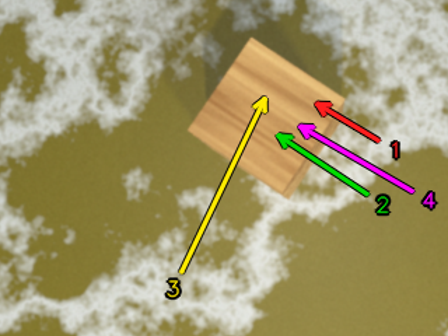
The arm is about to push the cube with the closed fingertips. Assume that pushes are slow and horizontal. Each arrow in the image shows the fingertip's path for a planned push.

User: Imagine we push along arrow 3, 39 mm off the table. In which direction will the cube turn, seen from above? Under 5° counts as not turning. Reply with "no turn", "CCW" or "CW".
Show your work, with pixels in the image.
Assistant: The push goes from (181, 271) to (264, 98).
In the image, it goes mostly up.
The center of mass is at (271, 125). Projected to the push's height, it's at (267, 117).
The push's line passes left of the center of mass.
Pushing up, left of the center of mass, turns it clockwise.
Answer: CW
